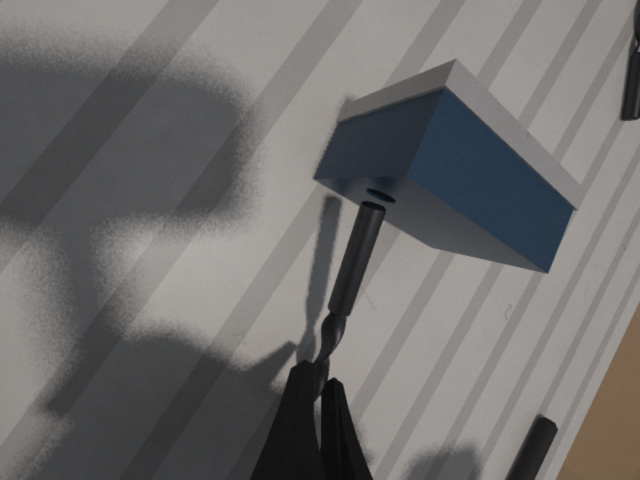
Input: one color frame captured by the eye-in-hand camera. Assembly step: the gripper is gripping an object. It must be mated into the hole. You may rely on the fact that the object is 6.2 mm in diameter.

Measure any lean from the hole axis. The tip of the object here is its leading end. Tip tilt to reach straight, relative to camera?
20.5° away from the camera.
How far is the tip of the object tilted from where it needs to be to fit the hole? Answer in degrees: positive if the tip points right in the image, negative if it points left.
-5.1°
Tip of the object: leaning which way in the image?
Left
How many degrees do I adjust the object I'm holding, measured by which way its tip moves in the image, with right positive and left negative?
5.1°
